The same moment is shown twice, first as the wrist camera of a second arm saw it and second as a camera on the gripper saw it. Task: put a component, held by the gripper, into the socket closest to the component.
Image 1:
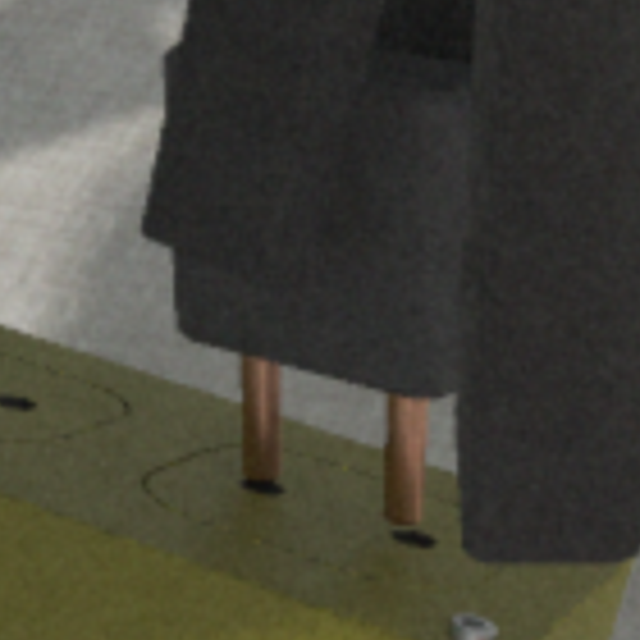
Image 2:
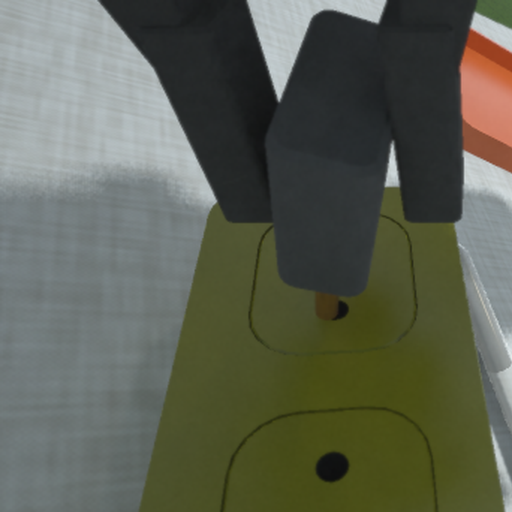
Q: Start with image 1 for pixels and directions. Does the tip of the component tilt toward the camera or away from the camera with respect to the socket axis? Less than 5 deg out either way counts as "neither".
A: away
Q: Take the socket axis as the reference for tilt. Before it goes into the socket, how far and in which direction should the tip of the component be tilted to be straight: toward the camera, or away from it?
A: 6.2° toward the camera
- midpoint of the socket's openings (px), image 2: [335, 275]
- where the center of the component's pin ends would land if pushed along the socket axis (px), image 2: [335, 279]
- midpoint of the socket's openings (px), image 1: [337, 512]
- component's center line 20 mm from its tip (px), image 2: [338, 203]
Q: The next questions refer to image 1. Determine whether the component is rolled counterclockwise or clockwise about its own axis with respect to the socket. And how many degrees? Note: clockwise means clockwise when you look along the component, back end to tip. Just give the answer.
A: 9.1 deg clockwise
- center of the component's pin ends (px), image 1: [330, 498]
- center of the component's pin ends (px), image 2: [334, 274]
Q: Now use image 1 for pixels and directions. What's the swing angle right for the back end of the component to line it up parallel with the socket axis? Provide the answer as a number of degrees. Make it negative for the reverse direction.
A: 9.2
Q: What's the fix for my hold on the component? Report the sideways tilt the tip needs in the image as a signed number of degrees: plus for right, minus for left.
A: -9.2°
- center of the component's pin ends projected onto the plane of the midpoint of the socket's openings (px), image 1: [328, 509]
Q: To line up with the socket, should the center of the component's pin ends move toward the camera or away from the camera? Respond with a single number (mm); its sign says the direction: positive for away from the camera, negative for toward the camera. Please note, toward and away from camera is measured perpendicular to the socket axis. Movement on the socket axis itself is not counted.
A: -0.5
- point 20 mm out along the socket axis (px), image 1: [372, 325]
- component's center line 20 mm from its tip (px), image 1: [333, 311]
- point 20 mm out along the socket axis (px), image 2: [321, 195]
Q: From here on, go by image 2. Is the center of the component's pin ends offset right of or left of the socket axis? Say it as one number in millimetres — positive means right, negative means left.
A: -0.2
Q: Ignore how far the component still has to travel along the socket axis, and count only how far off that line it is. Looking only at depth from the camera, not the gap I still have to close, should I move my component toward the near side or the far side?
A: Toward the far side.
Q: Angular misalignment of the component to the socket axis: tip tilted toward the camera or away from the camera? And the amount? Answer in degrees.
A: 7.5 deg away
